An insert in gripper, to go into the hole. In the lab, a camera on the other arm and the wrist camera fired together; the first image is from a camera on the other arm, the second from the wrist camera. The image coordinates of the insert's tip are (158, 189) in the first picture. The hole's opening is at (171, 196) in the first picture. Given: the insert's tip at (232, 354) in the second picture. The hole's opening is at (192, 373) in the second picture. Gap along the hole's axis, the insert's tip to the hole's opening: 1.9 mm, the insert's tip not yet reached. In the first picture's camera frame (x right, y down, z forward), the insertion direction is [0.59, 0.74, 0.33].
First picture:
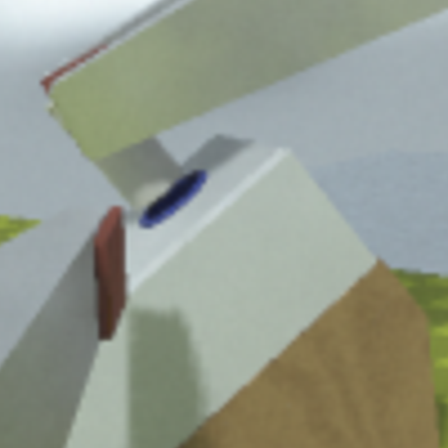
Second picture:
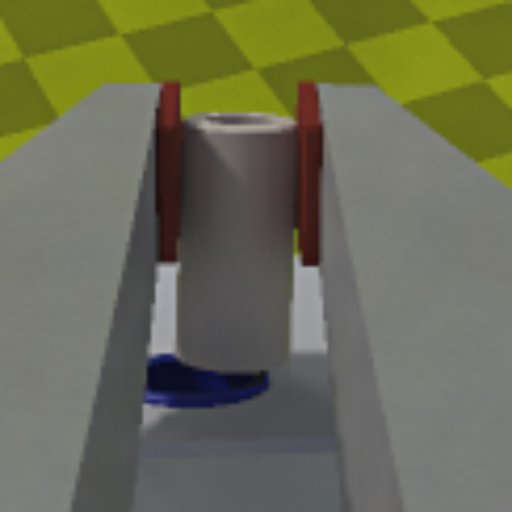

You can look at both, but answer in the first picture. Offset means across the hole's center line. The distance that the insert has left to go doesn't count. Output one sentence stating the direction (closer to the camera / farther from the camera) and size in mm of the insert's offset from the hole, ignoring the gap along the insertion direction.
The insert is 4.6 mm farther from the camera.
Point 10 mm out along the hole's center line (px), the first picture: (140, 159)
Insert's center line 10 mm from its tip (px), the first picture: (127, 152)
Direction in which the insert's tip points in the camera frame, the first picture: [0.60, 0.74, 0.29]
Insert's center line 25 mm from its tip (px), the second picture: (240, 140)
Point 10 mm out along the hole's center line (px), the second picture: (192, 288)
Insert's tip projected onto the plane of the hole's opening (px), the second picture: (232, 370)
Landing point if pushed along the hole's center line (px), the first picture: (164, 196)
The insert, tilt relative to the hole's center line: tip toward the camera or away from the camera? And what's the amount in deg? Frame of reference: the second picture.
0°
